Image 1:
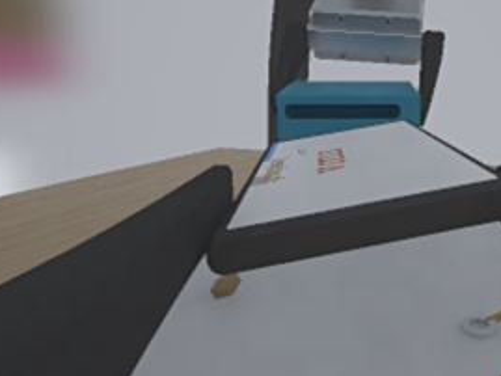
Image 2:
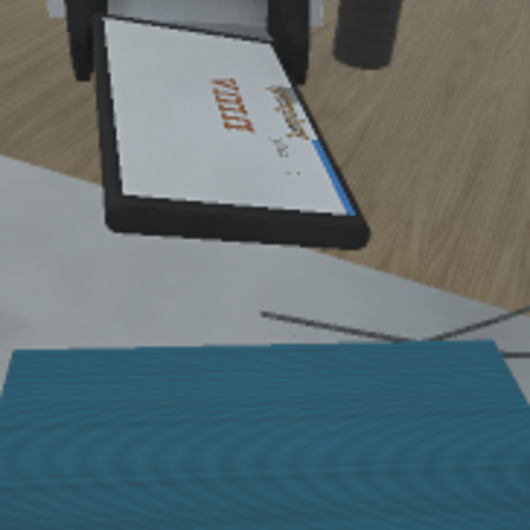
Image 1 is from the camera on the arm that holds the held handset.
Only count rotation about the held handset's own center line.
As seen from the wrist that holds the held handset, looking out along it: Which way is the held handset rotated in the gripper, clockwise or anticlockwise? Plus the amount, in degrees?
9 deg anticlockwise

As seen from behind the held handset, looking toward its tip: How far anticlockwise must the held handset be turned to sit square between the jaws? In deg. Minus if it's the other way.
-9

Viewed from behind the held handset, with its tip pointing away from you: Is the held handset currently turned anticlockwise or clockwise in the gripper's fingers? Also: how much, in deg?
9 deg anticlockwise

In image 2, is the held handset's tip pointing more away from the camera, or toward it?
Toward

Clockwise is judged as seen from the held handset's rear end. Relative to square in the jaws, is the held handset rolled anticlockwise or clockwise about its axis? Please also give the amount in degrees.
9 deg anticlockwise

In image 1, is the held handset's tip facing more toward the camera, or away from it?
Away
